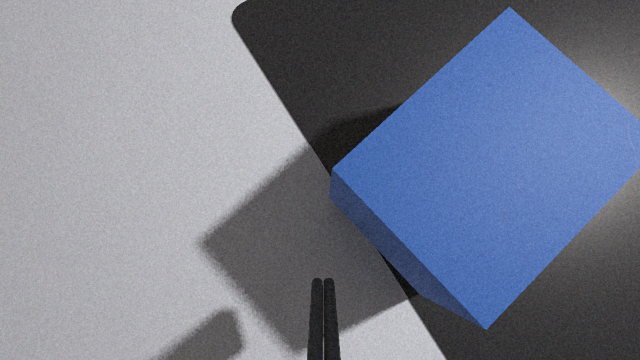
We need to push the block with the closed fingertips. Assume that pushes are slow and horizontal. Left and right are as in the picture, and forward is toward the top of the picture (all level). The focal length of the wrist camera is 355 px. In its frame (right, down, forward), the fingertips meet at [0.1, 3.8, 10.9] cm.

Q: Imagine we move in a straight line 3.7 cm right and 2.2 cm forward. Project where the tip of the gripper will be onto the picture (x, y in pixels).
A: [440, 231]

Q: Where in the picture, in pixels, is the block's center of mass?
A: [456, 176]

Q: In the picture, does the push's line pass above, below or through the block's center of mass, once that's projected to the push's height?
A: Below it

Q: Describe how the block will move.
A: It slides, and turns counterclockwise by about 5° (seen from above).
